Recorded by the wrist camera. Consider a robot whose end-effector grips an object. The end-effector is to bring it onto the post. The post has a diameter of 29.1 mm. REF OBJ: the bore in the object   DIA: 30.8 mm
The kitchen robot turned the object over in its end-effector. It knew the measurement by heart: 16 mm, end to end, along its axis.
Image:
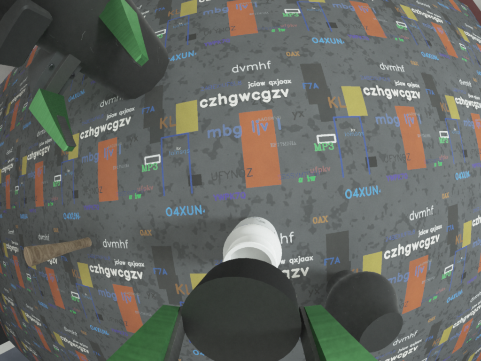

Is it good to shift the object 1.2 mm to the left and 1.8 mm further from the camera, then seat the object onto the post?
Not yet. Swing the object's rear end 2.8° to the right, pivoting on its leading end. Then make that move, and guide it straight on.
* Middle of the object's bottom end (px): (246, 302)
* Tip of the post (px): (249, 268)
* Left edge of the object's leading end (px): (199, 292)
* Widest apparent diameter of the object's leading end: 97 px
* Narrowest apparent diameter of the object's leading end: 80 px
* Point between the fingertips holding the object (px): (242, 316)
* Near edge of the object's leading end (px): (254, 258)
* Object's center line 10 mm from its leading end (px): (242, 318)
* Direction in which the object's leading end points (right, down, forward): [0.15, 0.05, 0.99]
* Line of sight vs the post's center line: 21.4°
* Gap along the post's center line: 38.0 mm
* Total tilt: 2.8°
